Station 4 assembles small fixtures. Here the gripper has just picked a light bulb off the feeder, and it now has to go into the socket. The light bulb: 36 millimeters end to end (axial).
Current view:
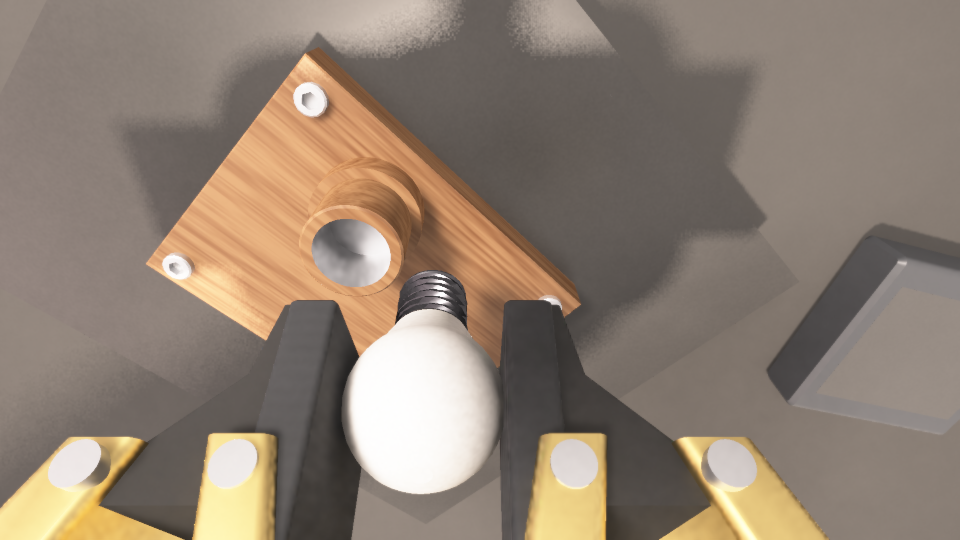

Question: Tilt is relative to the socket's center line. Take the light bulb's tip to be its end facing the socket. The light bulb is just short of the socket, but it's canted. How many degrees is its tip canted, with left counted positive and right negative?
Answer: +2°

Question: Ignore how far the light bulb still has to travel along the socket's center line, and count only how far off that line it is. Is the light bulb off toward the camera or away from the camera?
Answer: away from the camera

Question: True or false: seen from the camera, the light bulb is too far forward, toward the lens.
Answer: False

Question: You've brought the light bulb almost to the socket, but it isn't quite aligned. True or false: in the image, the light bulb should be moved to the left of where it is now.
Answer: True
